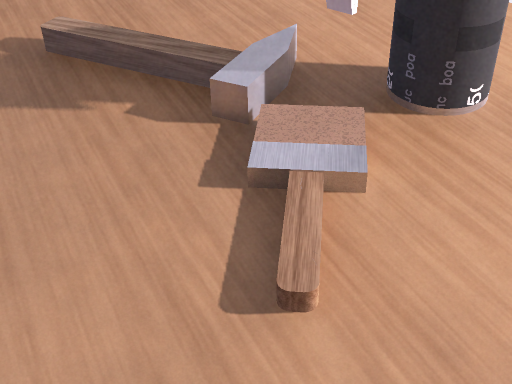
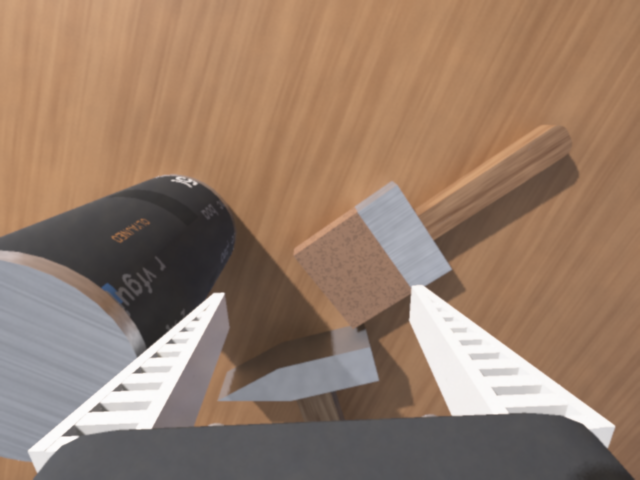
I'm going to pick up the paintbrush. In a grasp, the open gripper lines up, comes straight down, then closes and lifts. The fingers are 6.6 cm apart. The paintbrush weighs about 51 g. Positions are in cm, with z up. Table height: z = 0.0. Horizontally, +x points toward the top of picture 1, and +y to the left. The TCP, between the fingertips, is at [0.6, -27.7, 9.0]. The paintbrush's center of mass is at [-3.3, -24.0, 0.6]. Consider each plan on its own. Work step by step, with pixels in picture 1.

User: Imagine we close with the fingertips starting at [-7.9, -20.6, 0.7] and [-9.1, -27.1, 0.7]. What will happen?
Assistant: Open fingertips: [243, 224] and [382, 238]
Their height above the table: 0.7 cm
Way in: clear.
The fingers overlap it by 0.5 cm from their tips.
Width at the pads: 1.8 cm
Once gripped, the pads press on it head-on.
Weight: about 51 g
Center of mass: [307, 169], 5.2 cm horizontally from the middle of where it's gripped
The pads can hold that.
Answer: It's held firmly, and lifts cleanly.

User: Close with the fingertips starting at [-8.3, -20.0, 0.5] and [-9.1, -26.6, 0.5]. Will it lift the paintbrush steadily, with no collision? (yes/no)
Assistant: Open fingertips: [231, 232] and [371, 241]
Their height above the table: 0.5 cm
Way in: clear.
The fingers overlap it by 0.7 cm from their tips.
Width at the pads: 1.7 cm
Once gripped, the pads press on it head-on.
Weight: about 51 g
Center of mass: [307, 169], 5.5 cm horizontally from the middle of where it's gripped
The pads can hold that.
Answer: yes
